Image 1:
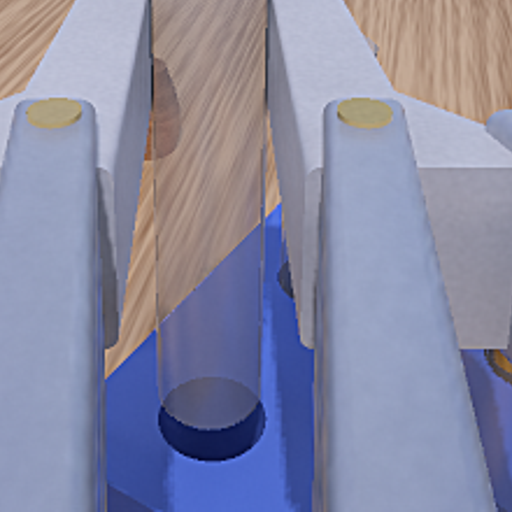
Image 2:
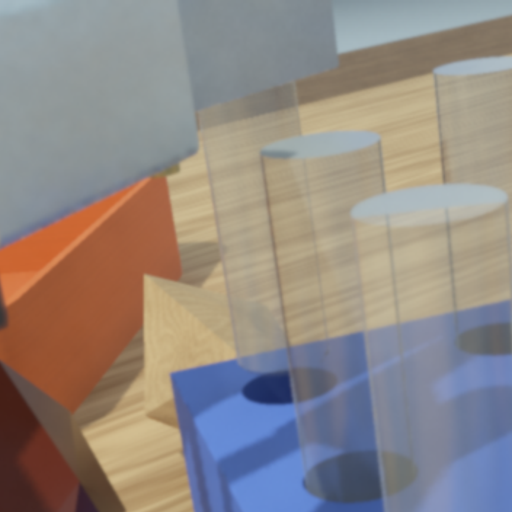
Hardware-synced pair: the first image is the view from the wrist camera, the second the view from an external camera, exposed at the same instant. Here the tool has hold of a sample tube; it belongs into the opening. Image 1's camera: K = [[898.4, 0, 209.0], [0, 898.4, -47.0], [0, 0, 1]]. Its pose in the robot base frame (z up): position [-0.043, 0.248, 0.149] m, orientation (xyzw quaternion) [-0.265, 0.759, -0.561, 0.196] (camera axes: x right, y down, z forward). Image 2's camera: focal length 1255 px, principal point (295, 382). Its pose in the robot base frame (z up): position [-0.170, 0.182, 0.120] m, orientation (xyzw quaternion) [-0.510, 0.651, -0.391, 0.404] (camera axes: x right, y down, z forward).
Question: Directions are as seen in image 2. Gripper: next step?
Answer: It's lined up and straight, so guide it straight in.
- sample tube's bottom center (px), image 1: (209, 392)
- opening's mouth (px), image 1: (212, 416)
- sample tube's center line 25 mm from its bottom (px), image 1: (209, 248)
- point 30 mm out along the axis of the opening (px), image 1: (212, 245)
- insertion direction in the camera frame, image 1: [0.00, 0.96, 0.29]
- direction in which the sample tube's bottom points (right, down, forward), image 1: [0.00, 0.95, 0.30]
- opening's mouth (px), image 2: (289, 385)
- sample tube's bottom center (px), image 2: (284, 360)
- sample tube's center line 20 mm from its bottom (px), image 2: (267, 244)
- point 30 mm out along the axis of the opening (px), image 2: (265, 211)
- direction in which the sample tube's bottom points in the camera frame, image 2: [0.13, 0.92, 0.37]
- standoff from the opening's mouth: 5 mm
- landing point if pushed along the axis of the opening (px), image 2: (287, 385)
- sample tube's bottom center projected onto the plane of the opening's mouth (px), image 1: (209, 417)
